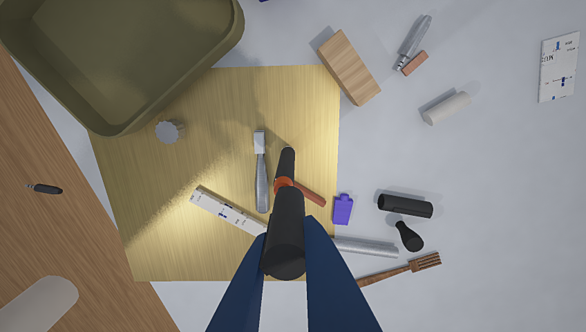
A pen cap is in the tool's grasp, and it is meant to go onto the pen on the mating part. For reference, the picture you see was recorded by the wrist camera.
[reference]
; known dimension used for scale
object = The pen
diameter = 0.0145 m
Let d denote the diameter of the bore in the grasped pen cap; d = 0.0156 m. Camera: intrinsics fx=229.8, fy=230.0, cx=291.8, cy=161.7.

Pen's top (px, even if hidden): [282, 195]
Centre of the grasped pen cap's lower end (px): [289, 199]
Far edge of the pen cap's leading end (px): [288, 212]
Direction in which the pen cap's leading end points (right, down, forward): [0.02, -0.32, 0.95]
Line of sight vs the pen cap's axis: 27.7 deg
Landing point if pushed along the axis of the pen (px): [290, 192]
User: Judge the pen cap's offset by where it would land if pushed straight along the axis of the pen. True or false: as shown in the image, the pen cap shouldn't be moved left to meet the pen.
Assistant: False
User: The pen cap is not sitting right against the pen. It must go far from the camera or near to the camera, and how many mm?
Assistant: Far from the camera, by 3 mm.
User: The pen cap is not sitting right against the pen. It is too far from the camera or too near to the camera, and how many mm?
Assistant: Too near to the camera, by 3 mm.
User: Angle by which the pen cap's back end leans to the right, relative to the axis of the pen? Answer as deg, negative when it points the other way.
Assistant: 0.2
